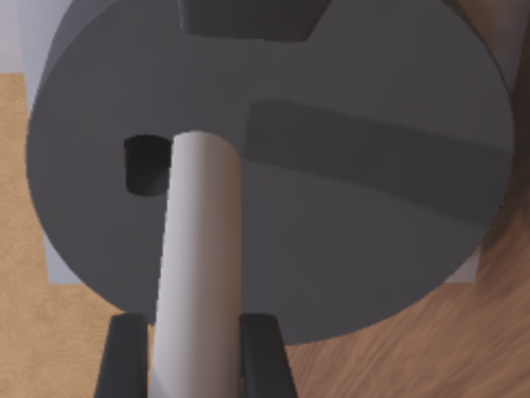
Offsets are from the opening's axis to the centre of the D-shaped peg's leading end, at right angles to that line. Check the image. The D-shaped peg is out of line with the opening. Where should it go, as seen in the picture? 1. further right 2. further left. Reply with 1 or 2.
2
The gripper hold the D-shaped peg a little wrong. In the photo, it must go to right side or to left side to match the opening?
Left side
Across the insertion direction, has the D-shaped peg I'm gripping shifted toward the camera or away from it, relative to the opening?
It has shifted toward the camera.
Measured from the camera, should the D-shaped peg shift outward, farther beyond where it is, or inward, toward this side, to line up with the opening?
Outward
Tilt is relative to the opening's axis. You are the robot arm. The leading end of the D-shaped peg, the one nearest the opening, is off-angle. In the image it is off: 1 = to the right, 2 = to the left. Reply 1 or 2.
1
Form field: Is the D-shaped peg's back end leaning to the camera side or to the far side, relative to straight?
The back end leans 4° to the far side.
